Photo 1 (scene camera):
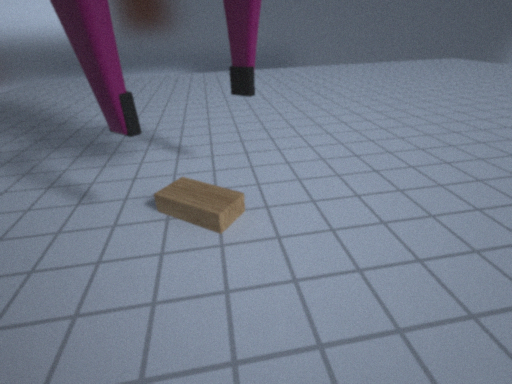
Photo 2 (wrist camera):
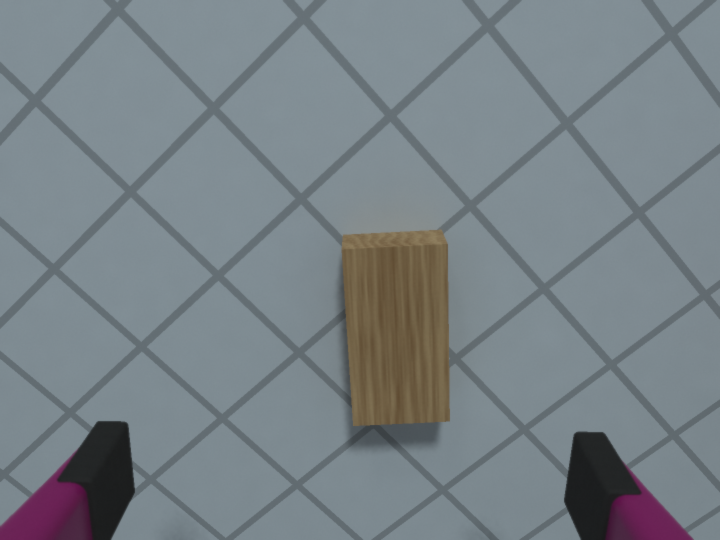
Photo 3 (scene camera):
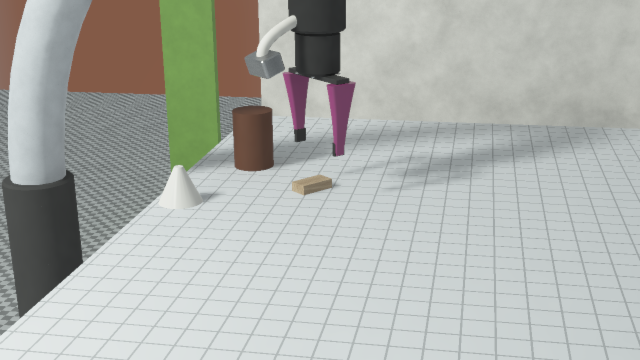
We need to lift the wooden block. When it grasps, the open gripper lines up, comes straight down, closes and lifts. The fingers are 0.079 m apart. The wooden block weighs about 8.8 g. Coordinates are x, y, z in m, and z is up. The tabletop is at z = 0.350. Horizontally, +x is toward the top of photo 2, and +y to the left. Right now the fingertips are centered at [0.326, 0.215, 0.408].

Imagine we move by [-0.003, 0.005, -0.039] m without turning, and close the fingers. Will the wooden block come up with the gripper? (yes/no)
no

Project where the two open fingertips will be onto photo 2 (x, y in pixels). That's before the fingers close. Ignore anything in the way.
[164, 372] and [496, 379]

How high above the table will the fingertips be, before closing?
0.019 m

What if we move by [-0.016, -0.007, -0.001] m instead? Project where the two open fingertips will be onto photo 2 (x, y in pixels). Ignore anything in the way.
[179, 527] and [591, 536]

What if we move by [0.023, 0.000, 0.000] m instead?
[117, 340] and [581, 351]

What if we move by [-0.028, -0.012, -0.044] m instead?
[247, 449] and [553, 456]

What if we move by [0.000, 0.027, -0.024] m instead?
[42, 392] and [409, 400]
